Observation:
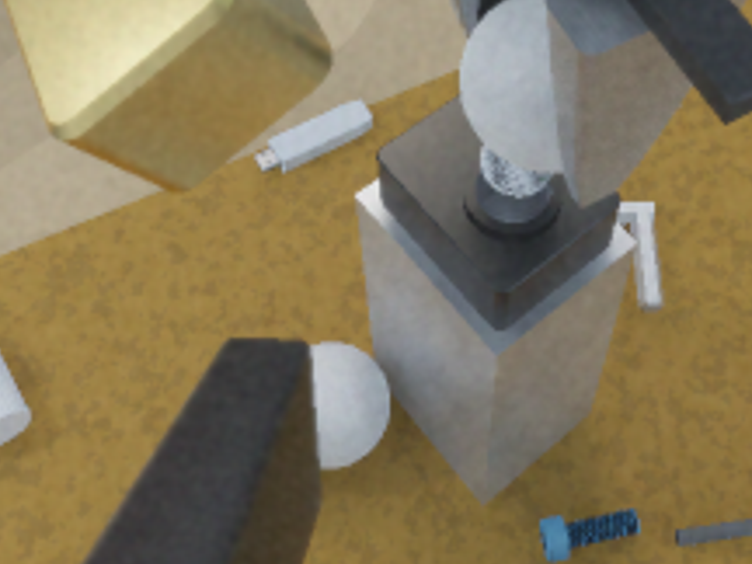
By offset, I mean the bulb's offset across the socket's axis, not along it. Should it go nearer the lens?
Yes
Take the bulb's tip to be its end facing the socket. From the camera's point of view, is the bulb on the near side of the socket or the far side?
The far side.
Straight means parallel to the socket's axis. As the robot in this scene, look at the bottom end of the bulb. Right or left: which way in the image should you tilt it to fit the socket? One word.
right
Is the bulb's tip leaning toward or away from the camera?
It's leaning away from the camera.
